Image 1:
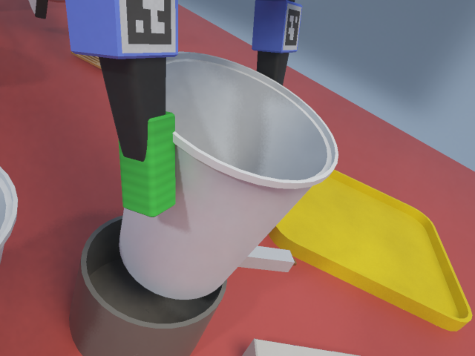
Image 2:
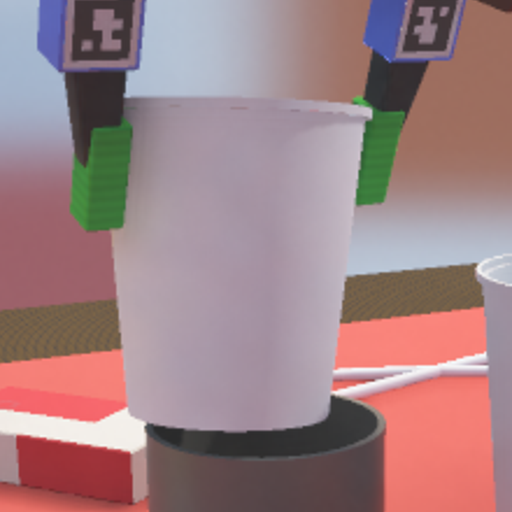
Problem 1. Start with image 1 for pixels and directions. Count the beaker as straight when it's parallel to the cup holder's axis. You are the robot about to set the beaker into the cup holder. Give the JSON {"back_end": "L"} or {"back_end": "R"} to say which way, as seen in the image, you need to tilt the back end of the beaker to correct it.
{"back_end": "L"}
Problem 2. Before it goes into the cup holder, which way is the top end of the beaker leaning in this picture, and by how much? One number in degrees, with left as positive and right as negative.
-2.4°
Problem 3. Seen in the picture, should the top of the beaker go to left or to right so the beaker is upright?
left
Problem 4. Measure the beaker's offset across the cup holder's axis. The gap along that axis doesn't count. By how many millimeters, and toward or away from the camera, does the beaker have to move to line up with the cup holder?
7.9 mm toward the camera.
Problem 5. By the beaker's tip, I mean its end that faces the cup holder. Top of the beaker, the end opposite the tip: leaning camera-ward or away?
Camera-ward
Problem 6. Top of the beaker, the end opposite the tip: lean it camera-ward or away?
Away
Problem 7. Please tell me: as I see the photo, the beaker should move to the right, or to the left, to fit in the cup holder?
To the left
